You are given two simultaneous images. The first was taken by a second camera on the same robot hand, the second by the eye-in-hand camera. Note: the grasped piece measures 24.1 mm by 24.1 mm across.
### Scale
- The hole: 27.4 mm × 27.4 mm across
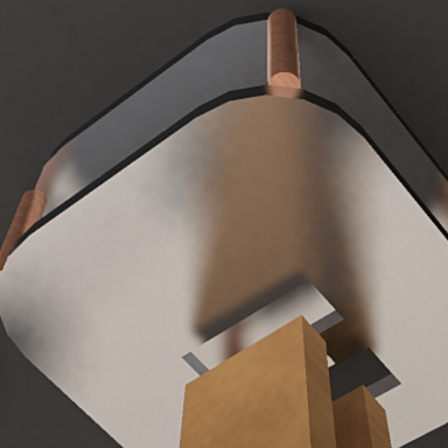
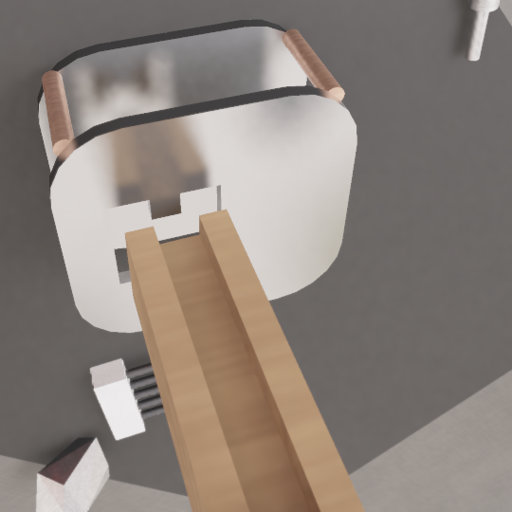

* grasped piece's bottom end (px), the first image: (285, 397)
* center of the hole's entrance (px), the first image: (291, 370)
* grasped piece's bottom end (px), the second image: (178, 254)
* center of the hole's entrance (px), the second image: (168, 236)
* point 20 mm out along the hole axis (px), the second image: (188, 299)
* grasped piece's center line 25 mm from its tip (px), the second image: (209, 342)
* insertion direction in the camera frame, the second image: [-0.26, -0.61, 0.75]
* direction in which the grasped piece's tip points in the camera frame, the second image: [-0.29, -0.63, 0.72]
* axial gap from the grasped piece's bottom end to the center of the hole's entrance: 7 mm
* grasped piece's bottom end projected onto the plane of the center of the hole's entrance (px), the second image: (171, 233)
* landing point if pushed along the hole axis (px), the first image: (284, 369)
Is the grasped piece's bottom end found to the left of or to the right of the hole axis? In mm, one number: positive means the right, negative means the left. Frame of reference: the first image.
-1
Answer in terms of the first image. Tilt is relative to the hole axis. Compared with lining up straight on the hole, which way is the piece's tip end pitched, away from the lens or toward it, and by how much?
Away from the lens, 2°
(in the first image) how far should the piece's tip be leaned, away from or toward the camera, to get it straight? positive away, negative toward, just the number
-2°
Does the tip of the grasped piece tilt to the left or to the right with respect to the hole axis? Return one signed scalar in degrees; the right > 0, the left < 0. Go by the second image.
-1
